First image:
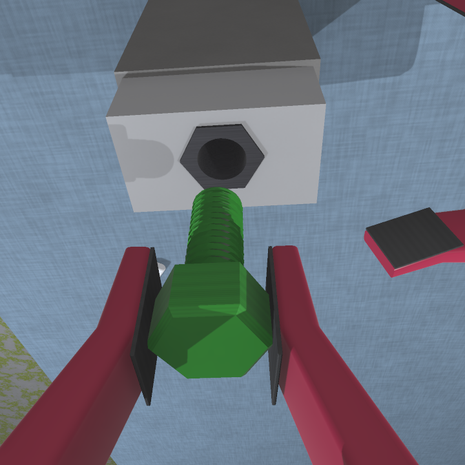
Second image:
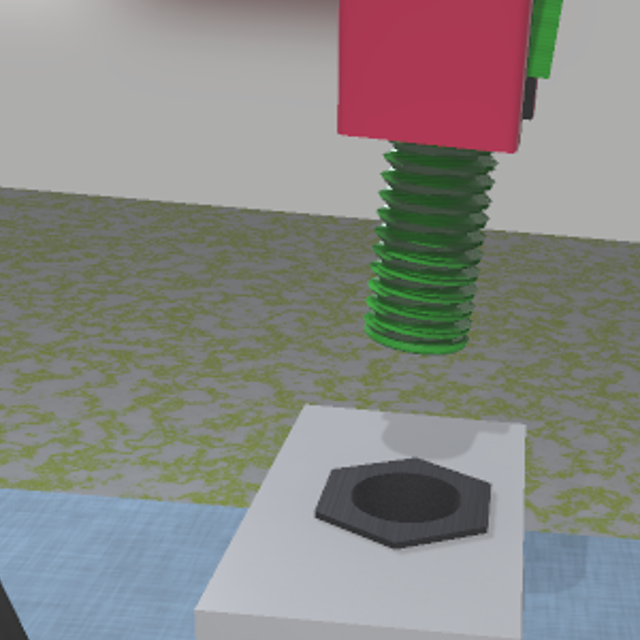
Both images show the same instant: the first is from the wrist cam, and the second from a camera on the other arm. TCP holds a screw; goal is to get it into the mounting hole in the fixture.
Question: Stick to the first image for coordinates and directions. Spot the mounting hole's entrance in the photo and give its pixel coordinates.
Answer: (221, 159)

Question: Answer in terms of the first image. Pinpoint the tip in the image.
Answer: (217, 206)

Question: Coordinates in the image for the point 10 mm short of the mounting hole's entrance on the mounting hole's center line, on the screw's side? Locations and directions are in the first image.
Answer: (221, 176)

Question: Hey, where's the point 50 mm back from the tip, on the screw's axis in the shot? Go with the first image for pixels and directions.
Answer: (210, 339)

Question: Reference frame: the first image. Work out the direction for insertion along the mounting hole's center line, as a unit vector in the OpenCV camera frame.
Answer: [0.00, -0.69, 0.72]

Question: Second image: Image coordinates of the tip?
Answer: (415, 337)

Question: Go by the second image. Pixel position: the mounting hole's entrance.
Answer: (406, 496)

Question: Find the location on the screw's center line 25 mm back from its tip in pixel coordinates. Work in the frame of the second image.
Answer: (440, 164)

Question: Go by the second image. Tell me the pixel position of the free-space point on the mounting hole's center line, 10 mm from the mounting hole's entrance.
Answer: (409, 438)

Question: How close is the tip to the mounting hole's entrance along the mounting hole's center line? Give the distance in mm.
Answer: 26 mm

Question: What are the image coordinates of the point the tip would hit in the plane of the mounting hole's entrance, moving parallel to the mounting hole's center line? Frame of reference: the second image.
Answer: (407, 494)

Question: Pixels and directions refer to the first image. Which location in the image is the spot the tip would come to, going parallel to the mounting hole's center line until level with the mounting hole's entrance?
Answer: (219, 159)

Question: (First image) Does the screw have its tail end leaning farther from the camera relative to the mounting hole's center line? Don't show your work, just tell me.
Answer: no

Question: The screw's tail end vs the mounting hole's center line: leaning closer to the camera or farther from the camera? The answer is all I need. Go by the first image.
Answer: closer

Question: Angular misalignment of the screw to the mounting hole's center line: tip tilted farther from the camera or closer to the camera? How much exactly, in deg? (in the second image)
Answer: 0 degrees
